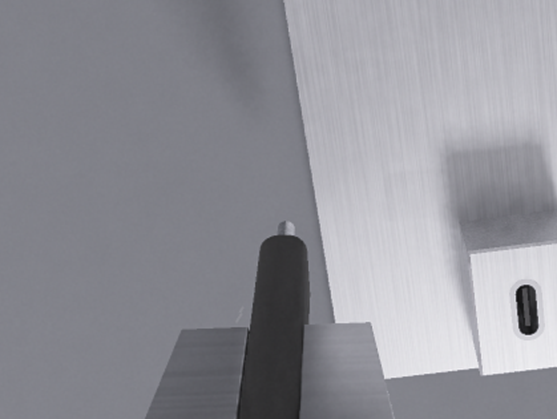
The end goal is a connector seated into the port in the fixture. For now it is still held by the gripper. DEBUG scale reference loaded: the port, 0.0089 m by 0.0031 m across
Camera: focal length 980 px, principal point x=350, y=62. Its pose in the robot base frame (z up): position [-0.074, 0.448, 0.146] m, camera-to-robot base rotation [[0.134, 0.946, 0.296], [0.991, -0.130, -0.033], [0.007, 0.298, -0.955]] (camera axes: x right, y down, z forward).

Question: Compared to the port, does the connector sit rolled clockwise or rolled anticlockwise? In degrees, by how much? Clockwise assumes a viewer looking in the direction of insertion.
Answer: 6° clockwise
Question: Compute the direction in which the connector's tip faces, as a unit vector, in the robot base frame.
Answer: [-0.09, 0.00, -1.00]
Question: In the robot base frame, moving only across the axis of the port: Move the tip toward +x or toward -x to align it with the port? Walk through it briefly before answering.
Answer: Move to the right ≈ 34.8 mm, along [0.01, 1.00, 0.00]
Move further from the camera ≈ 16.2 mm, along [1.00, -0.01, 0.00]
x: 34.8 × 0.01 + 16.2 × 1.0 = 16.5 mm
Answer: +x
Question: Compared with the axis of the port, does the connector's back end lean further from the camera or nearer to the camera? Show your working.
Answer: Tip at x=287, y=244
30 mm back along its center line: x=276, y=381
If it were straight, that would be at x=273, y=362
The difference has a component of 19.5 px further from the camera
At about 7.18 px/mm, that's 19.5 / 7.18 = 2.7 mm
Its back end leans asin(2.7 / 30) = 5° that way, so its tip points nearer to the camera
Answer: Further
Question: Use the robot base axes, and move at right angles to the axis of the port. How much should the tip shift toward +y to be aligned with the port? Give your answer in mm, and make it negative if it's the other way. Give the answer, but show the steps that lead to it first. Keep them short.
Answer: Move to the right ≈ 34.8 mm, along [0.01, 1.00, 0.00]
Move further from the camera ≈ 16.2 mm, along [1.00, -0.01, 0.00]
y: 34.8 × 1.0 + 16.2 × -0.01 = 34.6 mm
Answer: 34.6
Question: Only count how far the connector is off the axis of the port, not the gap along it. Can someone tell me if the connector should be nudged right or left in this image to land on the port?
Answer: It should be nudged right.
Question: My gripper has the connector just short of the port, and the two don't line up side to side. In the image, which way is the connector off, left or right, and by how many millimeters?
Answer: Left, 34.8 mm
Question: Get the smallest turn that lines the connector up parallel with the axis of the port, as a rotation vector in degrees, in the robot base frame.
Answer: [0, -5, 0]
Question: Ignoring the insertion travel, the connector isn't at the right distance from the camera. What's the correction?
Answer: Move it farther from the camera.
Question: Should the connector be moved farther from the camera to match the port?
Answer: Yes
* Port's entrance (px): x=527, y=309
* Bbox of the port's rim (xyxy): [515, 284, 538, 335]
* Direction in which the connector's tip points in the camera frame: [-0.01, -0.38, 0.92]
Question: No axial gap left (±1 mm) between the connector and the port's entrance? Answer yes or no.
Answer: Yes
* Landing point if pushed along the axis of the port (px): x=287, y=242
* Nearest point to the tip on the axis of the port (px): x=527, y=311
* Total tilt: 5°
